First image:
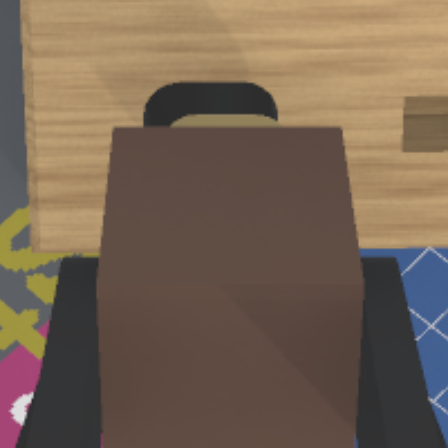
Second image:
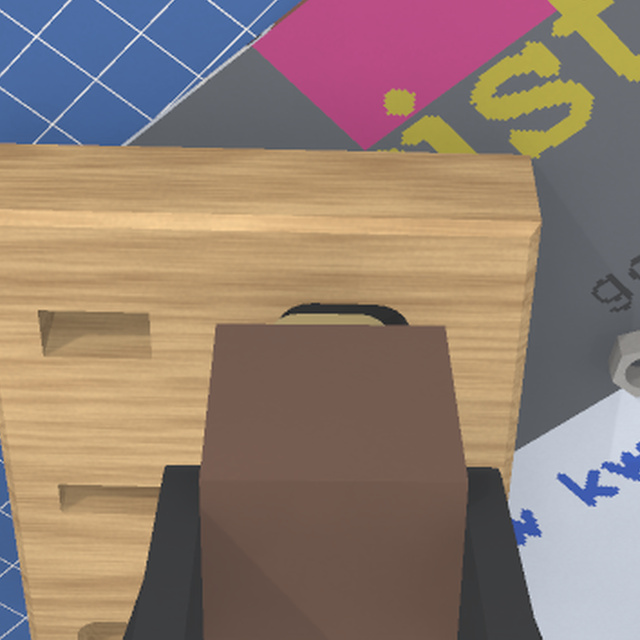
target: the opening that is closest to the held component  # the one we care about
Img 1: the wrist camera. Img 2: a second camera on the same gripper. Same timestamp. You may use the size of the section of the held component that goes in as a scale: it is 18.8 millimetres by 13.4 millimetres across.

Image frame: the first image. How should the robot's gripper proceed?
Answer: Tilt the held component's rear end 8° toward the camera, pivoting on its tip. Shift the held component 0.20 cm left and 0.20 cm toward the camera. Then guide it straight in.
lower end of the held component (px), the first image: (225, 151)
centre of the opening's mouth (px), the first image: (210, 126)
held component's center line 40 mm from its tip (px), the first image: (229, 346)
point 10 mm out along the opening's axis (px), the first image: (212, 158)
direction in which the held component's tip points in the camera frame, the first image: [0.00, -0.43, 0.90]
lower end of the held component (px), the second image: (328, 351)
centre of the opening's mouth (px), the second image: (342, 341)
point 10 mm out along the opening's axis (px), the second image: (342, 388)
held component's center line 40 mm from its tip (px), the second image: (331, 543)
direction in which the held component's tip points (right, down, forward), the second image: [0.00, -0.43, 0.90]
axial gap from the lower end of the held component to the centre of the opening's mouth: 0.43 cm
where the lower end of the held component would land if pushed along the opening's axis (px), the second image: (328, 331)
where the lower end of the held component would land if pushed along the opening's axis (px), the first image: (224, 138)
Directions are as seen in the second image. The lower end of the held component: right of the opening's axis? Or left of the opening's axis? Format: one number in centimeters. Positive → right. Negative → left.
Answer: -0.21
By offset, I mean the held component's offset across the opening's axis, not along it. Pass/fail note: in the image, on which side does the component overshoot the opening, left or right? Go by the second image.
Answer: Left
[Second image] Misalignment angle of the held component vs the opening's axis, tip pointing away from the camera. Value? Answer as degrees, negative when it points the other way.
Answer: 8
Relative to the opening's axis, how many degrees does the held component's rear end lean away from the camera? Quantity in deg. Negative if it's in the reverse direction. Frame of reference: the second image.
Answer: -8
